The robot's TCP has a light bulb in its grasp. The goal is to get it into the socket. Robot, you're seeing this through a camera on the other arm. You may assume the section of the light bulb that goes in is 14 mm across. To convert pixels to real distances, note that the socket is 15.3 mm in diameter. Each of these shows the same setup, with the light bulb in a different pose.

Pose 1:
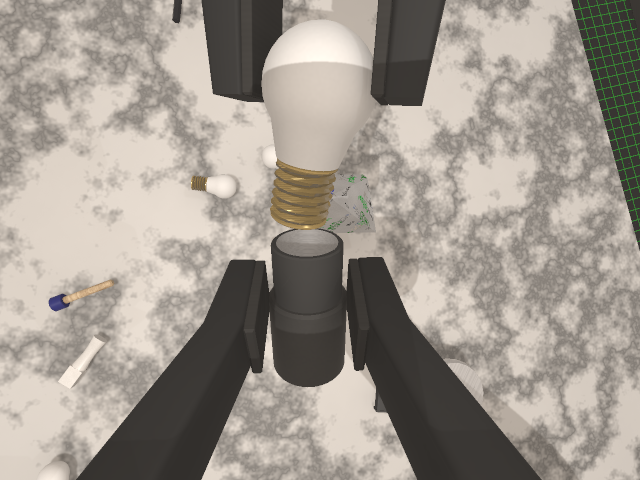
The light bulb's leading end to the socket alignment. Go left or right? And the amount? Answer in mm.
2.0 mm right

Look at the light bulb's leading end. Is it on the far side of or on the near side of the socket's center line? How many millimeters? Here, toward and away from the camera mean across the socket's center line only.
0.2 mm to the far side

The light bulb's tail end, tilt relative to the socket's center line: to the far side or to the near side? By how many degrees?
3.1° to the near side

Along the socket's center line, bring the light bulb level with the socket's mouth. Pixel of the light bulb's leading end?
(299, 241)

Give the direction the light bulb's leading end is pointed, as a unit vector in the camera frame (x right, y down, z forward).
[-0.18, 0.86, 0.47]

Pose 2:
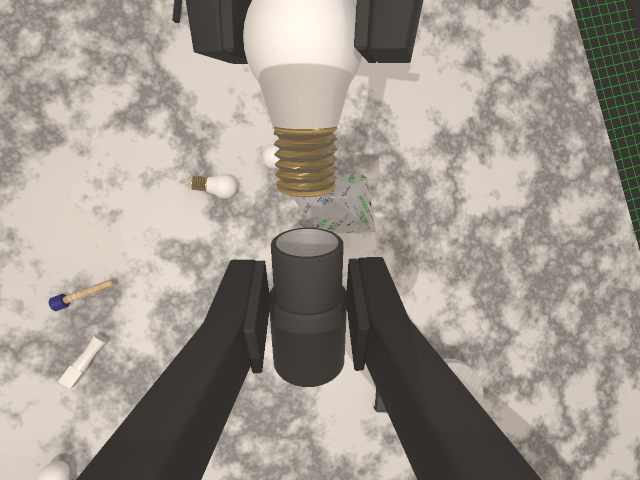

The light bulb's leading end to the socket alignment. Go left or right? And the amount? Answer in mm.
0.0 mm

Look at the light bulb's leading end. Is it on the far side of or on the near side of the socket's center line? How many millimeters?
0.0 mm

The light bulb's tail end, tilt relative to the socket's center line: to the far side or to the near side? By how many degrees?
0.0°

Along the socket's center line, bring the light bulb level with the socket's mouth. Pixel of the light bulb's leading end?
(307, 241)

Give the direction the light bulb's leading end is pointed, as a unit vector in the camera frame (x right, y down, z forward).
[0.00, 0.90, 0.44]

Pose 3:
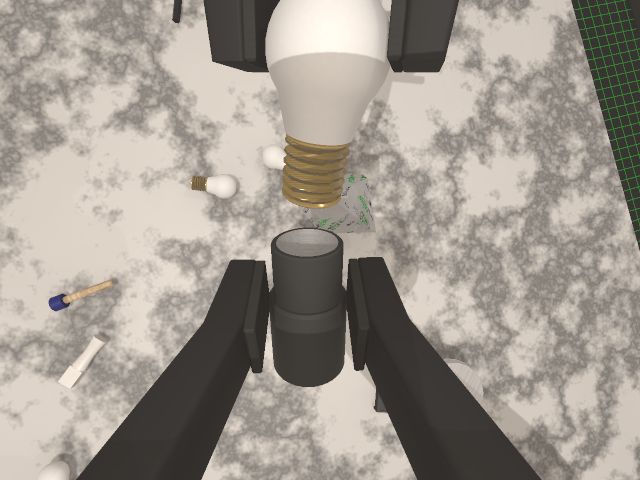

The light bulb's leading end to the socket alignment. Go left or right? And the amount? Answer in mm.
1.1 mm left

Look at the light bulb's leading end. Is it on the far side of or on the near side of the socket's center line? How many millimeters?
1.2 mm to the near side

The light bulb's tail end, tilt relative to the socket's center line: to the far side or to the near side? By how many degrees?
7.4° to the near side

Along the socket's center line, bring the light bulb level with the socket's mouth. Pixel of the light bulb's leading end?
(311, 243)

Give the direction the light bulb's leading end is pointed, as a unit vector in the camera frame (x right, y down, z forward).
[-0.12, 0.83, 0.54]

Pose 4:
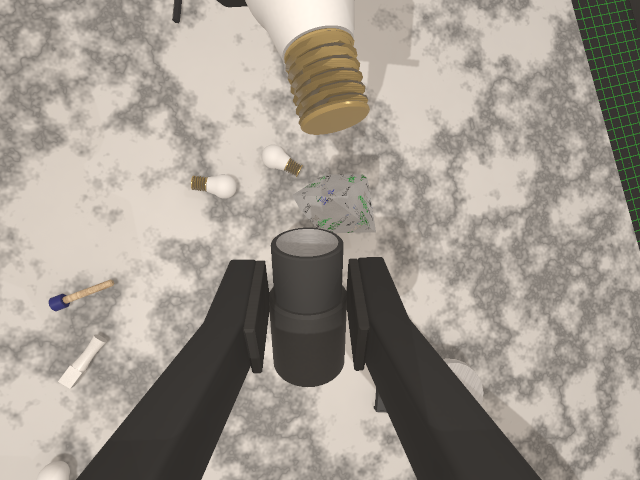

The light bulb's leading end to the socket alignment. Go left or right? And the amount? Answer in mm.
6.0 mm left

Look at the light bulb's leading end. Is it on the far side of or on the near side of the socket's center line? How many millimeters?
7.6 mm to the near side

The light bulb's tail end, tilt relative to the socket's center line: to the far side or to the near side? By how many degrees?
26.3° to the far side

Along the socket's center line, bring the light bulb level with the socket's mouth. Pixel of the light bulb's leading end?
(332, 256)

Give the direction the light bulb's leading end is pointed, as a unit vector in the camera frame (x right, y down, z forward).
[0.24, 0.97, -0.01]
